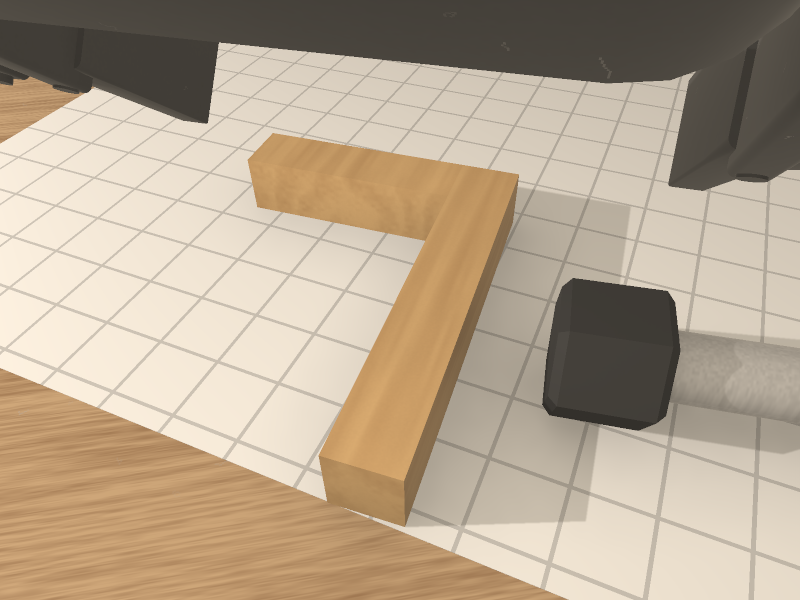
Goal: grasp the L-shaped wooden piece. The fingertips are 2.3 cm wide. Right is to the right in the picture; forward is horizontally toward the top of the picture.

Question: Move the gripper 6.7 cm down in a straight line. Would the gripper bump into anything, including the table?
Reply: No
